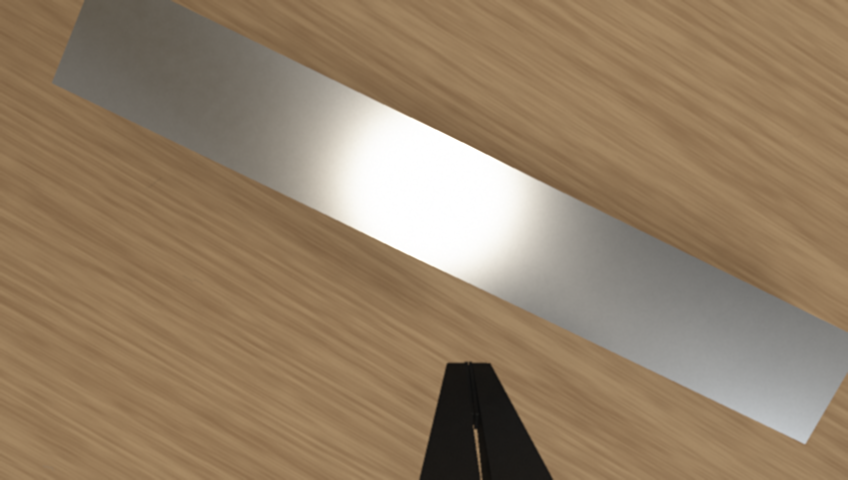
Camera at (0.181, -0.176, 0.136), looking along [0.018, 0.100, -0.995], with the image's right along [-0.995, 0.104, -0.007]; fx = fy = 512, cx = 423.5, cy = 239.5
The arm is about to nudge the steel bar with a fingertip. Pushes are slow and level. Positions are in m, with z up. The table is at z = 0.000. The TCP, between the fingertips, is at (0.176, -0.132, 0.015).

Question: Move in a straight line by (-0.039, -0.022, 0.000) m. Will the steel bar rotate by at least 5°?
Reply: Yes.

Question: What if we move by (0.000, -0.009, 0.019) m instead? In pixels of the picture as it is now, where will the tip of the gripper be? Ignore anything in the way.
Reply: (470, 360)
